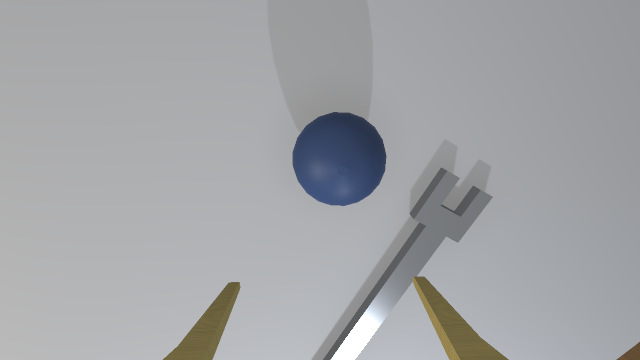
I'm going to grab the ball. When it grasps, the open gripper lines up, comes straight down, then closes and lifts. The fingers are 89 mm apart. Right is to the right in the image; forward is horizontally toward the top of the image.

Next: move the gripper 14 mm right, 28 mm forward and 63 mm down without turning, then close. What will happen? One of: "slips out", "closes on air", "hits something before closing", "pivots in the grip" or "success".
slips out

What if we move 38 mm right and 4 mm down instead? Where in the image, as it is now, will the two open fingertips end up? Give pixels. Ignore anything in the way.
(313, 280) and (482, 275)

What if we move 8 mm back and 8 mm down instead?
(245, 287) and (407, 282)

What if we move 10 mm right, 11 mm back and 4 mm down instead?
(262, 296) and (428, 291)
